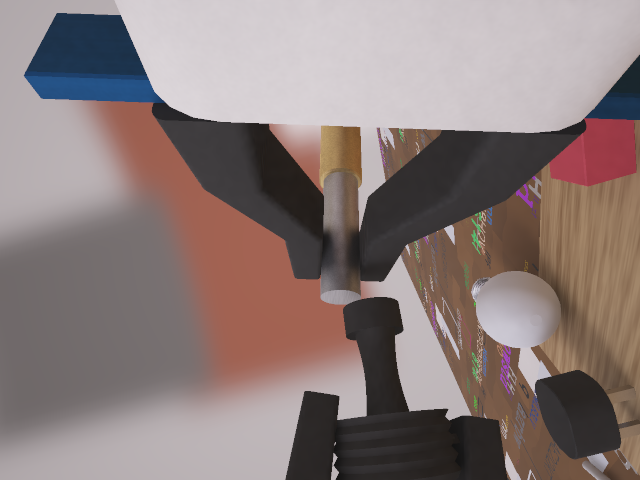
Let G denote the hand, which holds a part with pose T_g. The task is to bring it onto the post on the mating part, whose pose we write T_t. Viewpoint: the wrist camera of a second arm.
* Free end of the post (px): (340, 297)
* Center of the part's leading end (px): (370, 306)
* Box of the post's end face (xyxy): [320, 289, 360, 304]
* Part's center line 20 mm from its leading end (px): (380, 369)
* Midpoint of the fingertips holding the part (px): (394, 410)
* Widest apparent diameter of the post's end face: 40 px
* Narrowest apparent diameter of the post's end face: 15 px
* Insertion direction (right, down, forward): [0.03, -0.88, 0.48]
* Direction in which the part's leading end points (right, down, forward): [-0.09, -0.89, 0.44]
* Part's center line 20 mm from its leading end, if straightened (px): (372, 369)
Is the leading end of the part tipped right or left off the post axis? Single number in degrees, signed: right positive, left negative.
-7
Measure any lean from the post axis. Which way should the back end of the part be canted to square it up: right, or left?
It should be canted left.
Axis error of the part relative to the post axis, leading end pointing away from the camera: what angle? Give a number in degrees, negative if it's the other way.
-3
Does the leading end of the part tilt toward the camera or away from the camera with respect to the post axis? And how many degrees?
3° toward
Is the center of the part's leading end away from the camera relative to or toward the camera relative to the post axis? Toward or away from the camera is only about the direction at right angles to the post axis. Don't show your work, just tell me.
Toward
